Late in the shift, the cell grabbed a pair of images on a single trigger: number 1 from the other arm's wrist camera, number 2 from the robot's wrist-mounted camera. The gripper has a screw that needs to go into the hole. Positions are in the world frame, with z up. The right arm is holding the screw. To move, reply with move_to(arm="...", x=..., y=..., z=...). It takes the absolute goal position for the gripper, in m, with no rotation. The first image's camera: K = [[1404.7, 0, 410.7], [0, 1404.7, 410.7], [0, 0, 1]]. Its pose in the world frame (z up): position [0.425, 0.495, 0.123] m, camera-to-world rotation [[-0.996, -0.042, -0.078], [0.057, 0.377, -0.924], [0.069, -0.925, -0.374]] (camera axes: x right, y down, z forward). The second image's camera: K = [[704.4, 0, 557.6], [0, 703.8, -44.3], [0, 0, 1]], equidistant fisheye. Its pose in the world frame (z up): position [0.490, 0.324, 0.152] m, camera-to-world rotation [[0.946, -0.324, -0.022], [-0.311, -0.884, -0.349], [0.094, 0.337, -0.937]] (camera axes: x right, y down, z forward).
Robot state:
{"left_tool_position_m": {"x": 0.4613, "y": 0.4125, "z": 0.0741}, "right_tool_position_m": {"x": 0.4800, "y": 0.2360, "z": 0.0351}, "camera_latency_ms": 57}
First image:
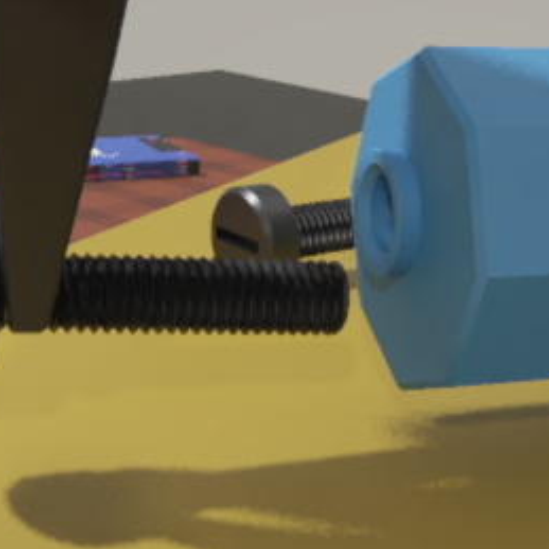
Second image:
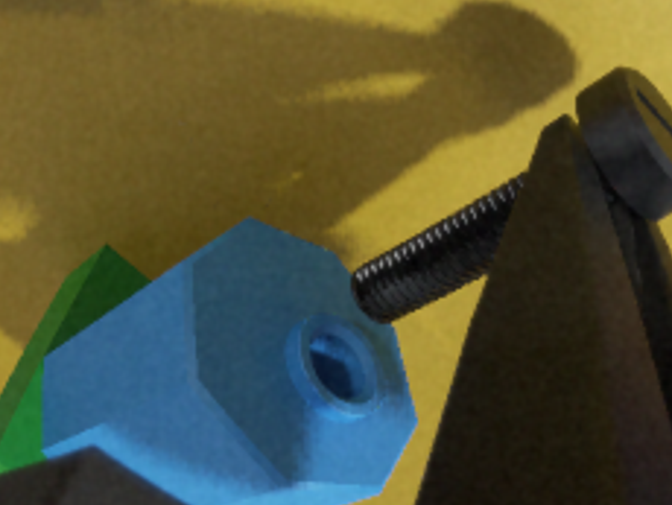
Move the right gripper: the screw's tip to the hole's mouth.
move_to(arm="right", x=0.4729, y=0.2333, z=0.0529)
